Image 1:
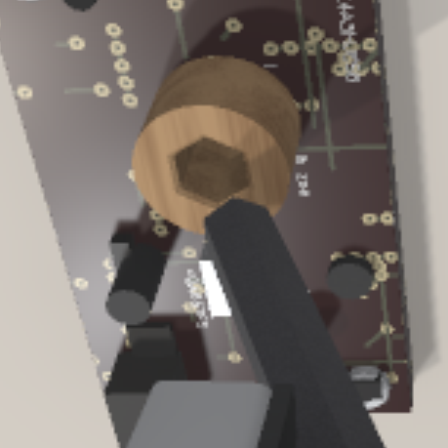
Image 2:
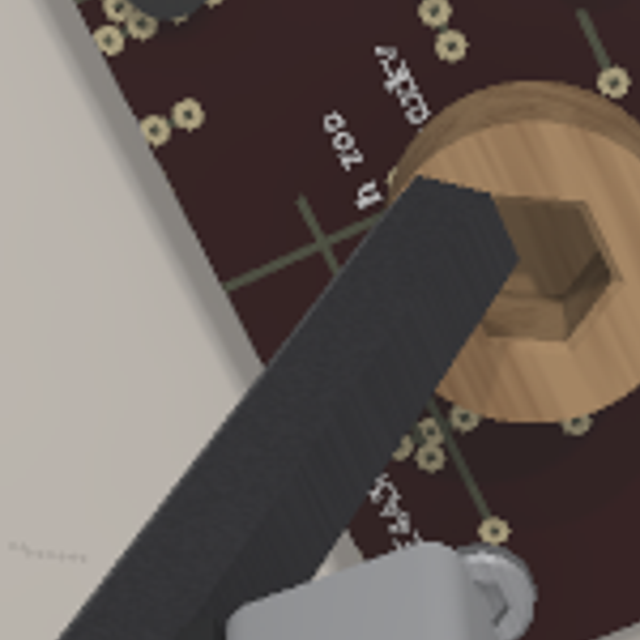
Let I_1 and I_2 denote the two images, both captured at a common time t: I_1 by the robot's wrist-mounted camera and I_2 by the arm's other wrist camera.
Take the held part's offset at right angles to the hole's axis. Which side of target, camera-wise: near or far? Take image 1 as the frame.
Far.
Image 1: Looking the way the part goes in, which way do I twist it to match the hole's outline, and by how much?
Counterclockwise, 4°
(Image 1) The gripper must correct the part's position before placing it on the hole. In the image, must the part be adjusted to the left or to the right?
To the left
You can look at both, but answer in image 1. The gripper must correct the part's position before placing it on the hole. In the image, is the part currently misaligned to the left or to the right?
To the right
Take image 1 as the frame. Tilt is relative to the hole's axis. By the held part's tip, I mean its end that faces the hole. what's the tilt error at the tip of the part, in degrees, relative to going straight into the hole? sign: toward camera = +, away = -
-13°
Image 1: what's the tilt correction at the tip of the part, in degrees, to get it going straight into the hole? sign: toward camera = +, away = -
+13°
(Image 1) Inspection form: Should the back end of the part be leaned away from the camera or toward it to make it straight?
The back end should be leaned 13° away from the camera.
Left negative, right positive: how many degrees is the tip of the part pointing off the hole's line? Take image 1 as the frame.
-18°
